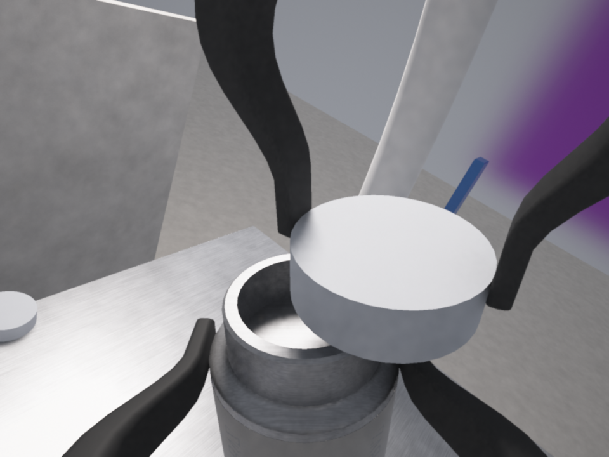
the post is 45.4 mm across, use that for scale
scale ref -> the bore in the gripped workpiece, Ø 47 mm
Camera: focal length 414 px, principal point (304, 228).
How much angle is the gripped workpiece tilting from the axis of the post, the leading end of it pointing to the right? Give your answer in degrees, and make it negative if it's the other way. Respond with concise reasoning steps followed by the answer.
Leading end at (382, 290)
10 mm back along its center line: (387, 259)
If it were straight, that would be at (386, 259)
The difference has a component of 0.5 px to the right
At about 3.96 px/mm, that's 0.5 / 3.96 = 0.1 mm
Its tail end leans asin(0.1 / 10) = 1° that way, so its leading end points to the left
Answer: -1
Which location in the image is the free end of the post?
(304, 297)
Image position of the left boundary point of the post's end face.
(228, 291)
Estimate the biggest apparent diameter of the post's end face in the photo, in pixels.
159
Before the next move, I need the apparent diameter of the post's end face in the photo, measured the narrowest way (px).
105
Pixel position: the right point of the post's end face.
(383, 303)
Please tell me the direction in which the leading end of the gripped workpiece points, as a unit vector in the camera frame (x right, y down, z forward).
[-0.01, 0.85, 0.53]
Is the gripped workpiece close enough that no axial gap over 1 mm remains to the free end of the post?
no
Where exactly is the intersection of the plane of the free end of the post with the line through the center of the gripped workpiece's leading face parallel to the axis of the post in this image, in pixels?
(381, 300)
